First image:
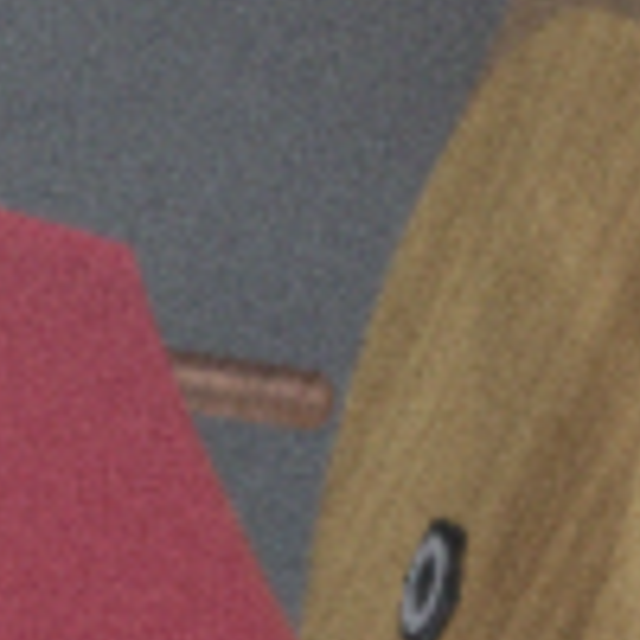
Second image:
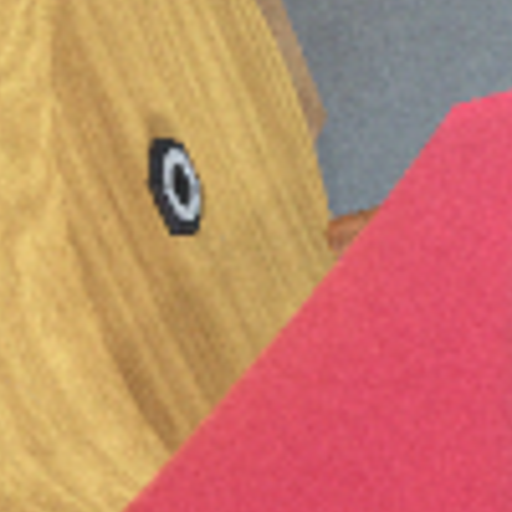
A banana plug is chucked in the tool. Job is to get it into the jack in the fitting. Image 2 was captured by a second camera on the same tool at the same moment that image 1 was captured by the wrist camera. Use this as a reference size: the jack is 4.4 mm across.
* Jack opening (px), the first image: (424, 583)
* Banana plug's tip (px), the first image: (326, 402)
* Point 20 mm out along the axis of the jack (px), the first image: (149, 515)
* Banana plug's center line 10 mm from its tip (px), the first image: (181, 379)
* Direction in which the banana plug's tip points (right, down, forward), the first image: [0.97, 0.19, 0.16]
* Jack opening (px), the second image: (181, 184)
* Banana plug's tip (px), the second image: (333, 239)
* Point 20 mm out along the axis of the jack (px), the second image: (375, 137)
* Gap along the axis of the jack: 11.2 mm
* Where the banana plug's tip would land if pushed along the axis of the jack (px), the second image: (230, 262)
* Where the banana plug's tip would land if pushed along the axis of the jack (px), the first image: (479, 442)
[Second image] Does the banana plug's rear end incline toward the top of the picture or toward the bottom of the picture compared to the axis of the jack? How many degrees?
Unclear from this view: somewhere between 14 deg up and 14 deg down. I'd look again from closer, or from another side.
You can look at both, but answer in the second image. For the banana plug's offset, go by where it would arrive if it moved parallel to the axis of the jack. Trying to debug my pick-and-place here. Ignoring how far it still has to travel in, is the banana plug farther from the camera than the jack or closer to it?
Farther
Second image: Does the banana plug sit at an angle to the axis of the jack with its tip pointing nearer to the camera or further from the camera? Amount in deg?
Can't tell exactly from this view: somewhere between 9 deg nearer and 19 deg further. A closer look or another angle would help.
